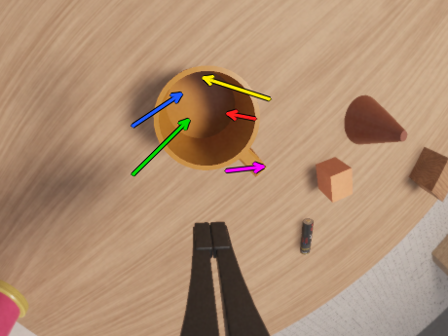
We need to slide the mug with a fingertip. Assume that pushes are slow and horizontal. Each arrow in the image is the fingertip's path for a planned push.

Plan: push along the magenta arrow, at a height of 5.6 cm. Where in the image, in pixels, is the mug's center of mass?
[208, 114]

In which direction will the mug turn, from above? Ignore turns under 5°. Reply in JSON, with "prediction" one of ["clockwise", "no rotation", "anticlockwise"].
{"prediction": "anticlockwise"}
